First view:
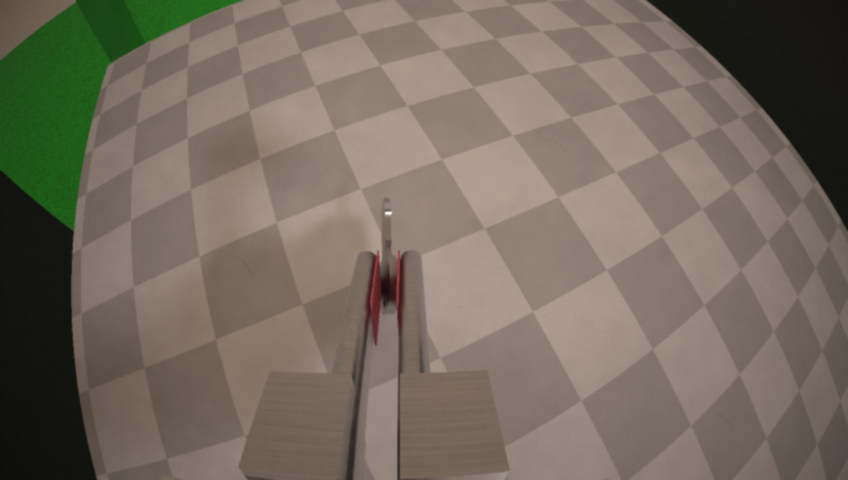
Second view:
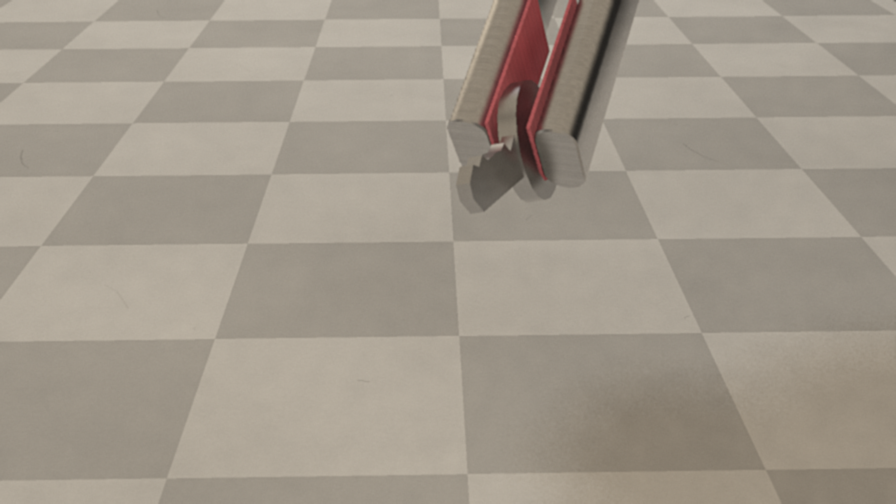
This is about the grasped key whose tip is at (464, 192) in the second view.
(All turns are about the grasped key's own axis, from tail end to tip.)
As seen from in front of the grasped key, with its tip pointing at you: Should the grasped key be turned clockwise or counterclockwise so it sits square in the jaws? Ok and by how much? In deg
clockwise, 15°
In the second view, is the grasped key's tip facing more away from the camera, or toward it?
toward
